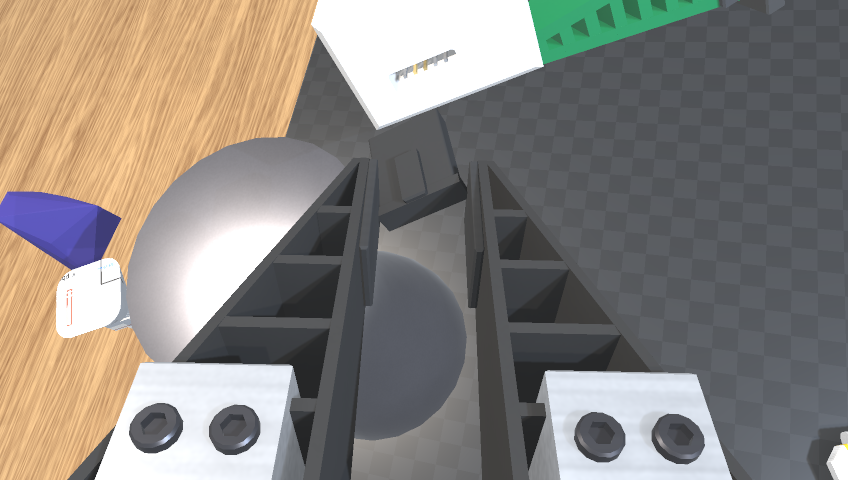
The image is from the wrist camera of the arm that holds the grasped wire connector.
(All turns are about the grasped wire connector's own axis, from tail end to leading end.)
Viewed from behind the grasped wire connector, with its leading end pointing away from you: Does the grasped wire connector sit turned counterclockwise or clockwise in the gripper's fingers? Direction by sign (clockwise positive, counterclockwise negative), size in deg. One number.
-26
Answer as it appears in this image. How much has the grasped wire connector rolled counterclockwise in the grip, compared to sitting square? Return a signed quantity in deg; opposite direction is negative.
26
